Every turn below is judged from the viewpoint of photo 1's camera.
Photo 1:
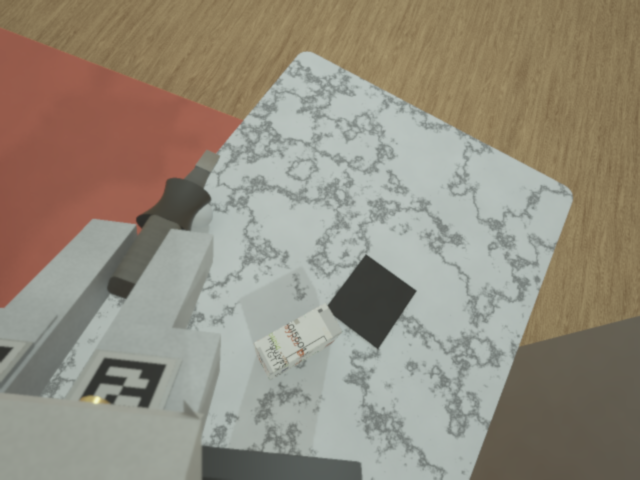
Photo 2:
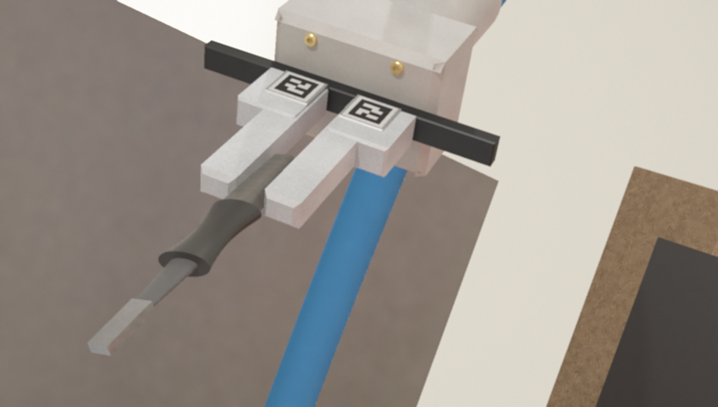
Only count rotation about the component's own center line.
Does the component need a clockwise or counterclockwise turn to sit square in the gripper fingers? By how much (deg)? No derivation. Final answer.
counterclockwise, 18 degrees
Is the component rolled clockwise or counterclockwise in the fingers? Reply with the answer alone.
clockwise
